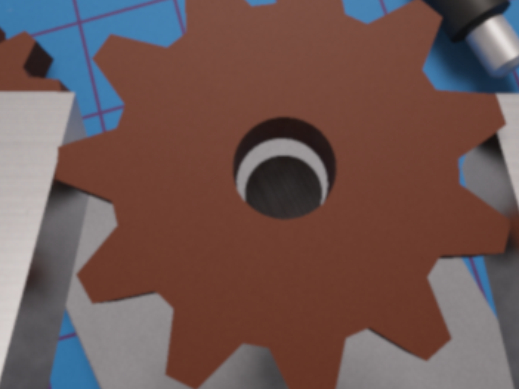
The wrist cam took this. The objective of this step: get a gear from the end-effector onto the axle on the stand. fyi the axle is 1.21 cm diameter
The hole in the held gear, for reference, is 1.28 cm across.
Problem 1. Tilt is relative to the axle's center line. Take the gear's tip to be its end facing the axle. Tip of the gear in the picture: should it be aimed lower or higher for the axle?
lower
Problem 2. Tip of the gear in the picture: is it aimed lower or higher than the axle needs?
higher
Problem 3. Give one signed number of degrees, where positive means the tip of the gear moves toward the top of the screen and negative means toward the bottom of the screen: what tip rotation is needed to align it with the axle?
-2
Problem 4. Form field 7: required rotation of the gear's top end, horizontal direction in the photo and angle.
Left, 3°
